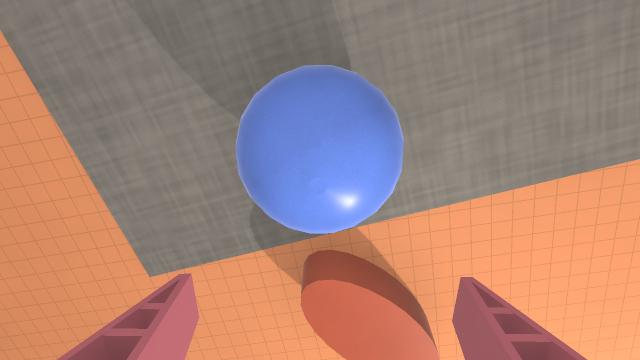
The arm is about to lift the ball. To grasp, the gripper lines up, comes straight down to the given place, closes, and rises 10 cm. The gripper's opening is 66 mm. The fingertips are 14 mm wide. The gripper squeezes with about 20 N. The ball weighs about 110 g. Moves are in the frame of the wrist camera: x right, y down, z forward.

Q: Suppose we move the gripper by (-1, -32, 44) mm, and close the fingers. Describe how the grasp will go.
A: It slips out of the fingers as they lift.

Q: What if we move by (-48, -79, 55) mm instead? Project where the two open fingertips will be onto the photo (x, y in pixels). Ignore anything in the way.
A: (122, 58) and (286, 58)

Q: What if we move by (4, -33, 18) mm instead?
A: (227, 170) and (447, 171)
